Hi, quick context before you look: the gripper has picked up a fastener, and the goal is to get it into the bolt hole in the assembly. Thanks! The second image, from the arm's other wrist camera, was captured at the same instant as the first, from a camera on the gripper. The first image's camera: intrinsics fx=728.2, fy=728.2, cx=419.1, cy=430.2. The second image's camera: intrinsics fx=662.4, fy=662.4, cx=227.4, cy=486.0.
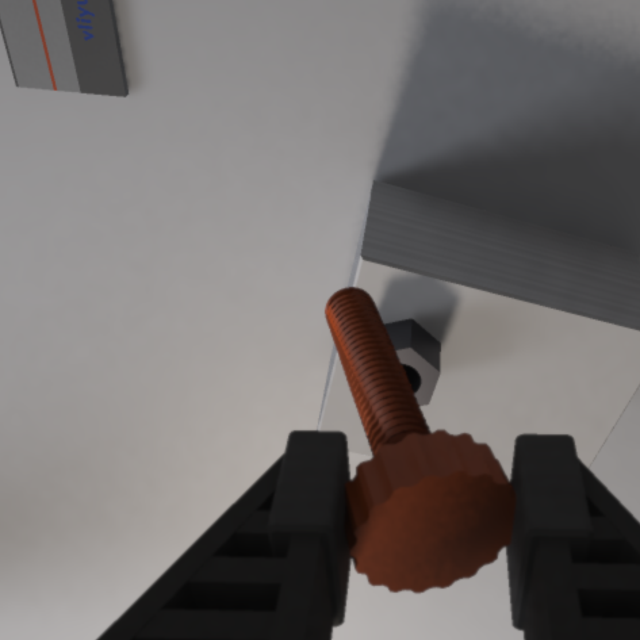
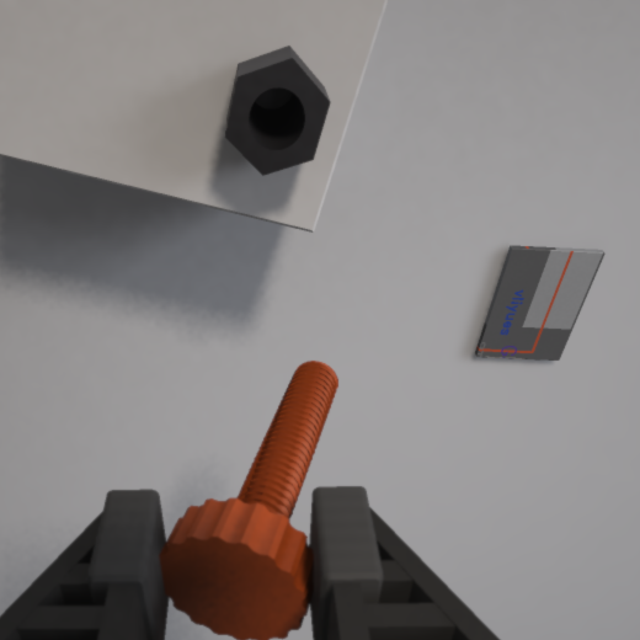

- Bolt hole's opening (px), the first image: [399, 380]
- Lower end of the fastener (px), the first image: [349, 308]
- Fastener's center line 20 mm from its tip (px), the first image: [378, 384]
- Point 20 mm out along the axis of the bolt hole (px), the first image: [395, 445]
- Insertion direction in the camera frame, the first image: [0.02, -0.67, 0.74]
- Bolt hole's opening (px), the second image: [276, 119]
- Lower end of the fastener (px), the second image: [315, 379]
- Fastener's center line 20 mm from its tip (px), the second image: [286, 451]
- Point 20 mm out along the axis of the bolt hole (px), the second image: [281, 155]
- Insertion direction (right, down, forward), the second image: [0.02, -0.67, 0.74]
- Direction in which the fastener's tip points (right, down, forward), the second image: [0.31, -0.65, 0.69]
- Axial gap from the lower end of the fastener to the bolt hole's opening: 25.6 mm
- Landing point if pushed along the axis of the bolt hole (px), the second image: [306, 309]
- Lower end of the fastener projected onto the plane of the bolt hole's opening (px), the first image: [362, 231]
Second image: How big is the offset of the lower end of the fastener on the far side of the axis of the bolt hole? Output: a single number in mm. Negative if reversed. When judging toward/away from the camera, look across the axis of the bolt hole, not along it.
34.7
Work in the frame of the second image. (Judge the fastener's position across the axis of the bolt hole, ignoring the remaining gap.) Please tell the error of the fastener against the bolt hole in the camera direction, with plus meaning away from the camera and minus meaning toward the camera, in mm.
+34.7 mm
